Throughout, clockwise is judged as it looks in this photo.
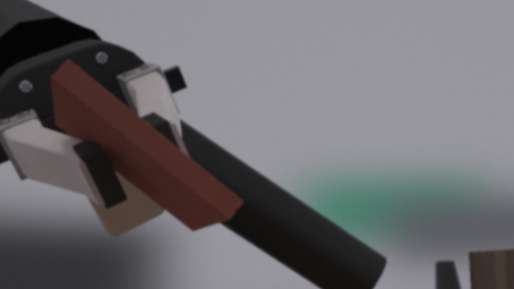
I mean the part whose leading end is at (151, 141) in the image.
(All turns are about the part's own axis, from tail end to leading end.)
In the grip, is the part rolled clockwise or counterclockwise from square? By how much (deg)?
counterclockwise, 25 degrees
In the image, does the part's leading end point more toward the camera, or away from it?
toward
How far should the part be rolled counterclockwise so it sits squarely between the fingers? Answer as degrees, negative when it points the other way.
-25
